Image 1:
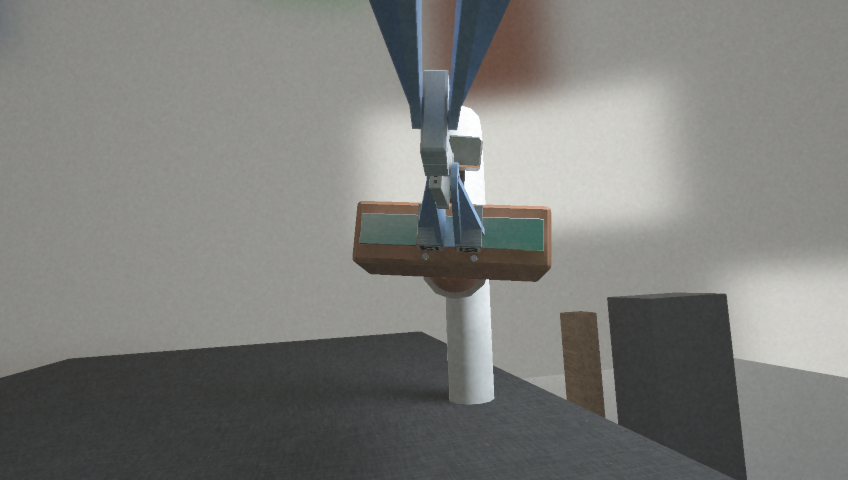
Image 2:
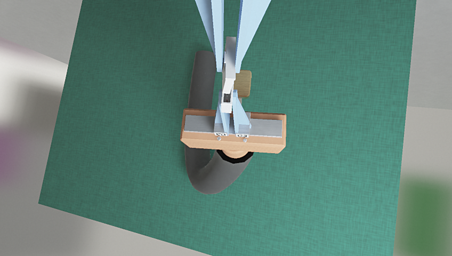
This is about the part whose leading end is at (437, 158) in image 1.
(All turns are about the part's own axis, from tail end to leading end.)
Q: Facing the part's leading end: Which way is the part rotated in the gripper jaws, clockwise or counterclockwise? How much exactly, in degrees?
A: clockwise, 2°

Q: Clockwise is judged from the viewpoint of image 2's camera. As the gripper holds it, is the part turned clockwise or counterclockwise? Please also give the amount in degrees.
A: counterclockwise, 2°
